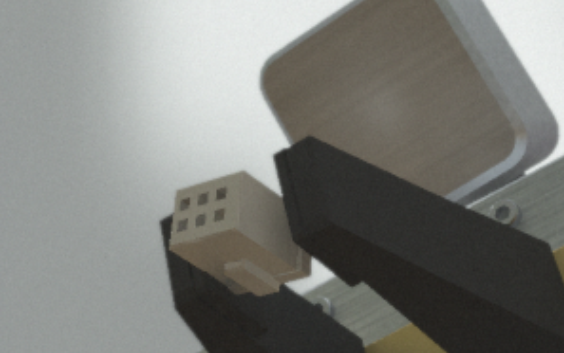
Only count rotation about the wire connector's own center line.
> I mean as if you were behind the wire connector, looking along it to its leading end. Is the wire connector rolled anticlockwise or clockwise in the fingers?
anticlockwise
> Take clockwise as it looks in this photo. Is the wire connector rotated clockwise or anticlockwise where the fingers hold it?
clockwise
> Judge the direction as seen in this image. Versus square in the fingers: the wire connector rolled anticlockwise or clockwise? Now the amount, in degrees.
18° clockwise
